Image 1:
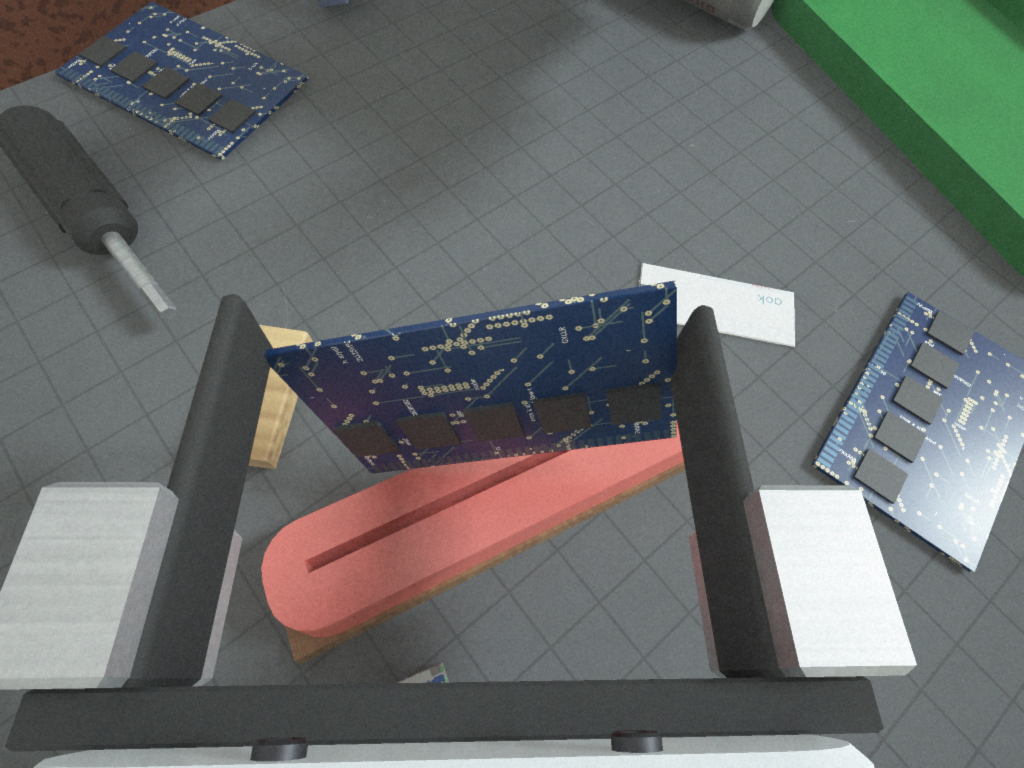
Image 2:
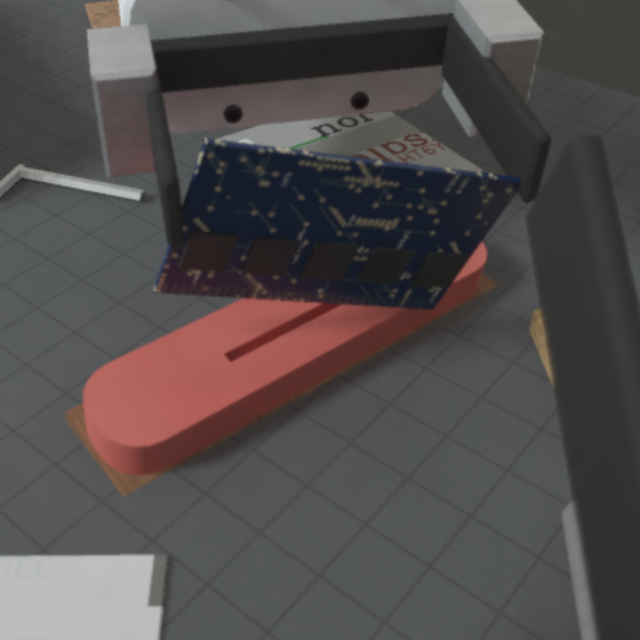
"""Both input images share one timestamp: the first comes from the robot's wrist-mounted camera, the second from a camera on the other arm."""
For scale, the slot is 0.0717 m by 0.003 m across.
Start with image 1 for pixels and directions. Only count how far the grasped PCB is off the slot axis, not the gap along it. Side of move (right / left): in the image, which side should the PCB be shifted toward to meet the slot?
Left

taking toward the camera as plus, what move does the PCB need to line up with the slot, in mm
+5.4 mm

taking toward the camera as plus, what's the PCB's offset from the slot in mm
-5.4 mm

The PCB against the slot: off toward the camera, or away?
away

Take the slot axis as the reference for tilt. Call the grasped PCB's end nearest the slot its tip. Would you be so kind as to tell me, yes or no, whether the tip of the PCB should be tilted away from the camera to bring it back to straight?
Yes

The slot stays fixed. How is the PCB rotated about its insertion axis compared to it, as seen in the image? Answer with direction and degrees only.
clockwise 25 degrees

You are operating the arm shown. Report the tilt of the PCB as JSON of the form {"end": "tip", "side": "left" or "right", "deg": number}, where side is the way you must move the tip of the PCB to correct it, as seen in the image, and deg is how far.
{"end": "tip", "side": "left", "deg": 12}

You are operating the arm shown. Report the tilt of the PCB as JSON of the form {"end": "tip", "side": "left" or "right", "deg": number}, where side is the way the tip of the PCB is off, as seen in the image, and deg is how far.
{"end": "tip", "side": "right", "deg": 12}
